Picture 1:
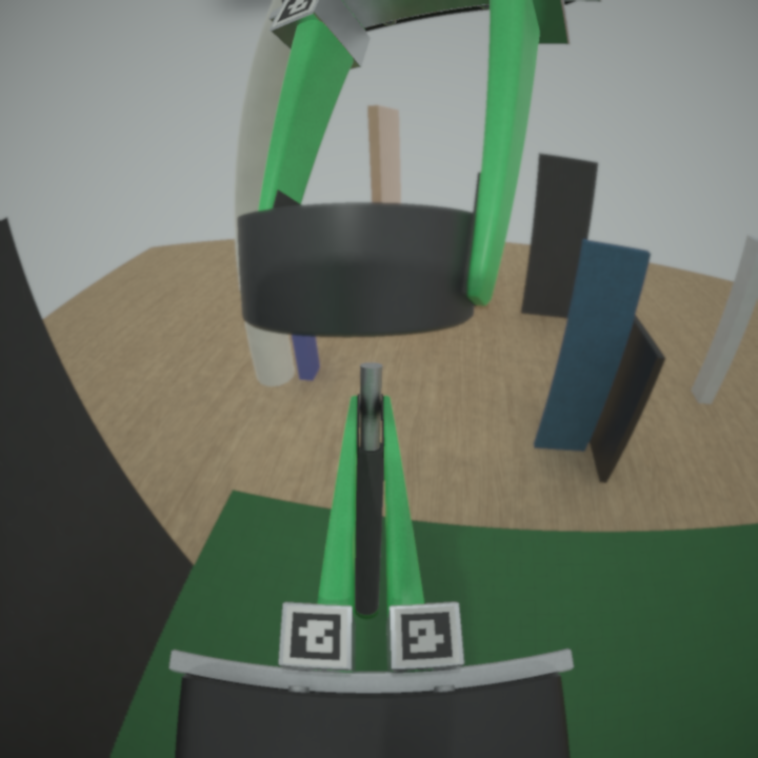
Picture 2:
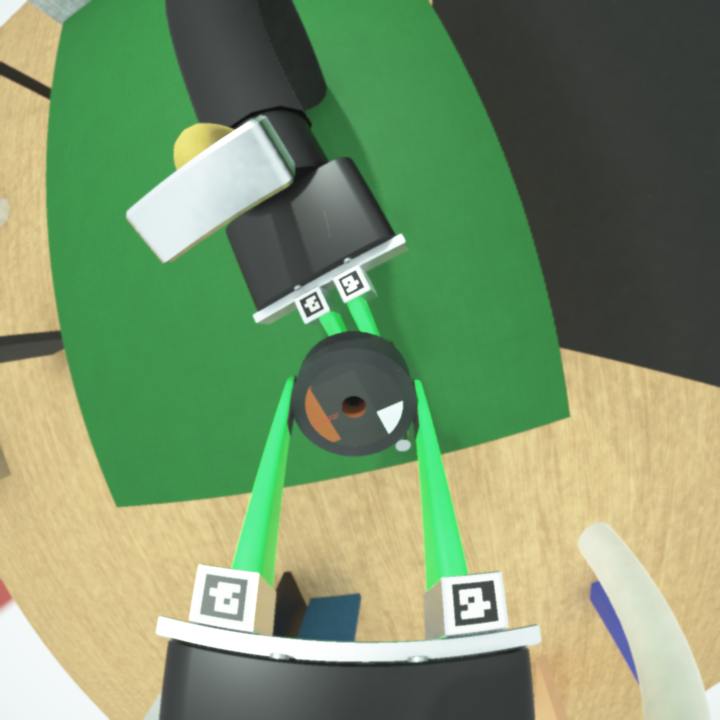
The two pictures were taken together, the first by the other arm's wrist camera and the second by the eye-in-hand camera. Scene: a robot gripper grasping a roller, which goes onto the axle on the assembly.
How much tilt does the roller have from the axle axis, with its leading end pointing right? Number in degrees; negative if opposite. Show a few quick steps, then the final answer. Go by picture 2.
Leading end at [354, 383]
10 mm back along its center line: [354, 394]
If it were straight, that would be at [354, 395]
The difference has a component of 0.2 px right
At about 2.51 px/mm, that's 0.2 / 2.51 = 0.1 mm
Its tail end leans asin(0.1 / 10) = 1° that way, so its leading end points left
So: -1
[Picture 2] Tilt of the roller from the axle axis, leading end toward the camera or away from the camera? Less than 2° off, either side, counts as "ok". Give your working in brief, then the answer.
If it were straight, the roller would be seen about 30° from end-on
It's seen about 27° from end-on
Its tail end leans 30 - 27 = 3° toward the camera, so its leading end points away from the camera
So: Away
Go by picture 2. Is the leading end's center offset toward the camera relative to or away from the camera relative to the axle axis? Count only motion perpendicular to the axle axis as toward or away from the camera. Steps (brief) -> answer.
Picture 2: leading end at [354, 383], axle at [403, 445]
Picture 1: leading end at [358, 311], axle at [371, 365]
Let g be the gap along the axis, d the offset away from picture 2's camera, and s the offset to the right in picture 2
s ≈ -20.8 mm
In picture 2 it looks -28.9 mm out along the axis: 0.64 g + 0.76 d + 0.06 s = -28.9
In picture 1 it looks 11.0 mm out along the axis: 0.97 g + 0.24 d + 0.1 s = 11.0
Solving: g = 28.4 mm, d = -60.3 mm
So: Toward
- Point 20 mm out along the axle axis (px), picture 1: [372, 312]
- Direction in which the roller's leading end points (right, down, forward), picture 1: [0.00, 0.94, 0.34]
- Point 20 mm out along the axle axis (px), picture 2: [406, 469]
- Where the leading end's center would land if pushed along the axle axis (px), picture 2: [354, 354]
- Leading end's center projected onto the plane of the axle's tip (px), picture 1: [356, 438]
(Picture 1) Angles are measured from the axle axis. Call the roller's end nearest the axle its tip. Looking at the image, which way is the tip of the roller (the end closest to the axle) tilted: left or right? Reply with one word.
right
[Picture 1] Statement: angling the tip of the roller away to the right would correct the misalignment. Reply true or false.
false
